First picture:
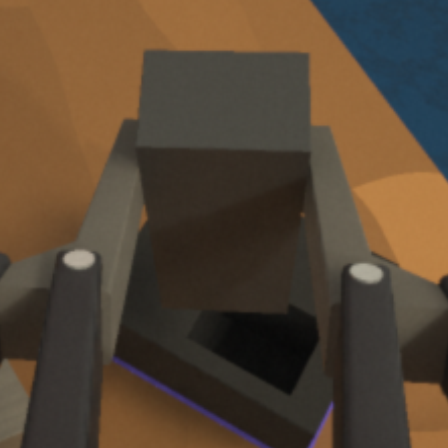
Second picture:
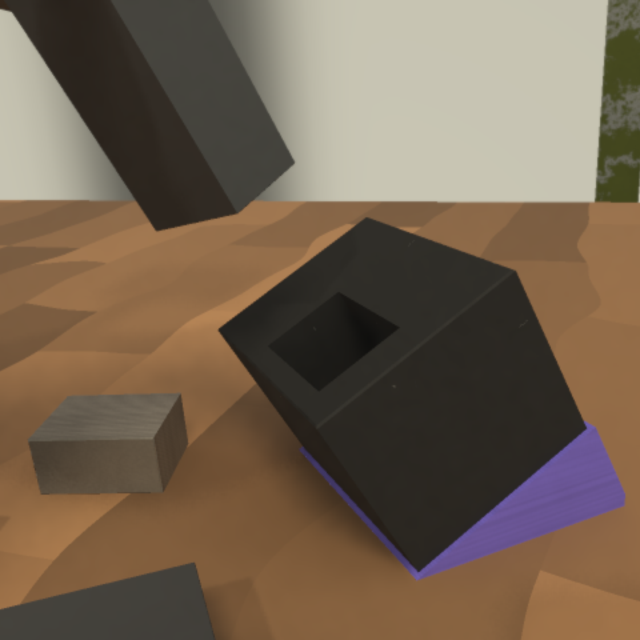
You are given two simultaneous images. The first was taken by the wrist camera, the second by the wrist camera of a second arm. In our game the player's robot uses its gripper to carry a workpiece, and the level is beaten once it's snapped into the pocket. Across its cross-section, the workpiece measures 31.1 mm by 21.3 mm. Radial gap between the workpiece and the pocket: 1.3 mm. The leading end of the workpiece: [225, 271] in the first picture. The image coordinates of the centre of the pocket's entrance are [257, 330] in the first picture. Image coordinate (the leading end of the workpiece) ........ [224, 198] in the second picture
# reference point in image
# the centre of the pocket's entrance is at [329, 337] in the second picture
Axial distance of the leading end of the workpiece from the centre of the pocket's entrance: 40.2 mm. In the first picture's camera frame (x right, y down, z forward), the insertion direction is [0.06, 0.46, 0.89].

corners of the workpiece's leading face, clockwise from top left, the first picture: [167, 231], [286, 235], [286, 314], [162, 308]
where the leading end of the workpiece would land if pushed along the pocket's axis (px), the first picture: [223, 316]

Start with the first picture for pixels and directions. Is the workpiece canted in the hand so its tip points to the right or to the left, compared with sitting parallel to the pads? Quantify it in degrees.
1 deg right
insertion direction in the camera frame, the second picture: [0.47, 0.73, 0.50]

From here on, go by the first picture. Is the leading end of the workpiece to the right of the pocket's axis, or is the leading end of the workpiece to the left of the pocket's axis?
left

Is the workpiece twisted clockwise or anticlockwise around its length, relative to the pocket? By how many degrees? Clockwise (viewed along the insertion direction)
27 deg anticlockwise

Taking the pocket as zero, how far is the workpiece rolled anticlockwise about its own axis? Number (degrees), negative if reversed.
27

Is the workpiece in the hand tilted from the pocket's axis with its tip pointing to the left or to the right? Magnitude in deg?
1 deg right
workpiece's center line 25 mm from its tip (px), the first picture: [225, 228]
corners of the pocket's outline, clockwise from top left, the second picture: [267, 346], [338, 291], [400, 327], [318, 391]

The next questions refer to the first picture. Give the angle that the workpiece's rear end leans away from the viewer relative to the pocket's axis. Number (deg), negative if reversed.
4
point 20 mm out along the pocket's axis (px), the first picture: [260, 310]
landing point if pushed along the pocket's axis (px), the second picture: [308, 328]

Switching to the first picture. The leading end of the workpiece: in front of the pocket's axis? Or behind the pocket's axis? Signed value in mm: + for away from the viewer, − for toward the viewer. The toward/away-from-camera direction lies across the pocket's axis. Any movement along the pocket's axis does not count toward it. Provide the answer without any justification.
2.8

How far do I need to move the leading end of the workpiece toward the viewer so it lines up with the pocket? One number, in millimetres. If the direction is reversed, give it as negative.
2.8
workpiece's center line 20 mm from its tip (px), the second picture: [177, 119]
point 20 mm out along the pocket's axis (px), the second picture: [288, 273]
